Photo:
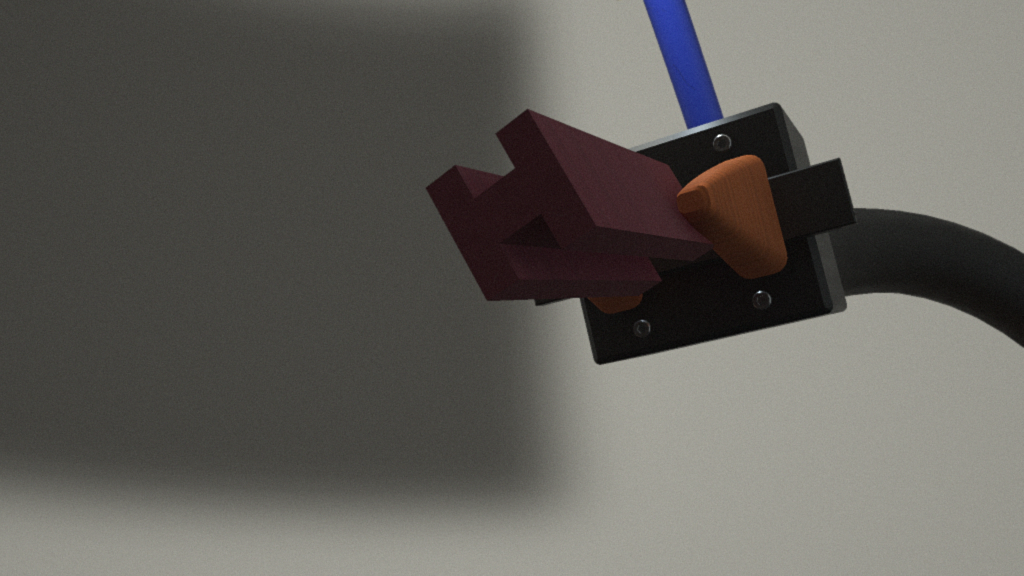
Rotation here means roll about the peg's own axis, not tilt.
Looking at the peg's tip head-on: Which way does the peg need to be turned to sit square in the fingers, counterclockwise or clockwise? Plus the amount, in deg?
18 degrees clockwise
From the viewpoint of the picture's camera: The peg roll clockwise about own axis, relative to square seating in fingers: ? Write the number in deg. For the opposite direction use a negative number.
-18
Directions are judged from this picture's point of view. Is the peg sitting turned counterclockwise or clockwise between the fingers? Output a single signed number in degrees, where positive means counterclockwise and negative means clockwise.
18
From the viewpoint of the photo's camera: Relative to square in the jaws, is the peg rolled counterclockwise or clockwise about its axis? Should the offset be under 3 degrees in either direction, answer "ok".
counterclockwise
